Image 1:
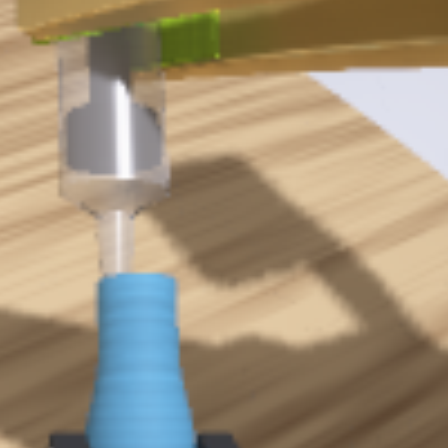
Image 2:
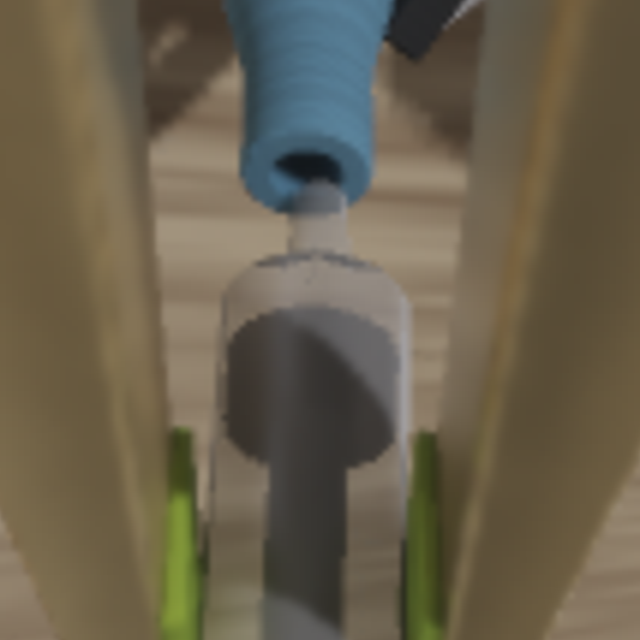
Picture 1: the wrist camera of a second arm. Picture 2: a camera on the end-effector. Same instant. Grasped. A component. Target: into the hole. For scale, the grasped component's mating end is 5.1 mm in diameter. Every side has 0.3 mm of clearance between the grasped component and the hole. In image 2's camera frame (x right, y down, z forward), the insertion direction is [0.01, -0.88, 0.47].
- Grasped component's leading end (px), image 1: (116, 278)

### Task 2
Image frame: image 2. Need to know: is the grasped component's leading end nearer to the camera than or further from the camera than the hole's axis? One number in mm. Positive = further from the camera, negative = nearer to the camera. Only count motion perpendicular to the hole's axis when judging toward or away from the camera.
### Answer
2.3

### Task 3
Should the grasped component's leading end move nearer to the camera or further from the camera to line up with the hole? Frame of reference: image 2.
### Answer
Nearer
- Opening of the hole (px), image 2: (306, 176)
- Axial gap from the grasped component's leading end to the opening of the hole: 0.2 mm
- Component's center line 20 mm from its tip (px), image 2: (311, 409)
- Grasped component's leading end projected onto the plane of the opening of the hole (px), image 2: (320, 197)
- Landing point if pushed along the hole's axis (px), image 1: (116, 279)
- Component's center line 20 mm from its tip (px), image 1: (112, 128)

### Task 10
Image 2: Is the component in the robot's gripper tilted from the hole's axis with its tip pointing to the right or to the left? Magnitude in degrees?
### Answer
2° right

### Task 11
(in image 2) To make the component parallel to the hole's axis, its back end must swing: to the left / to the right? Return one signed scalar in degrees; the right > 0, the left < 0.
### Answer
2
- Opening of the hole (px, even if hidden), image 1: (136, 279)
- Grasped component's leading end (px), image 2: (320, 199)
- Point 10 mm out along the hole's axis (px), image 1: (133, 202)
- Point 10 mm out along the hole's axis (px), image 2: (305, 278)

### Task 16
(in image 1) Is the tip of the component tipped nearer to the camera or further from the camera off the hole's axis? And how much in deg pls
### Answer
1° nearer

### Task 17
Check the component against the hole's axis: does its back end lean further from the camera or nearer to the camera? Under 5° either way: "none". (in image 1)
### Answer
none
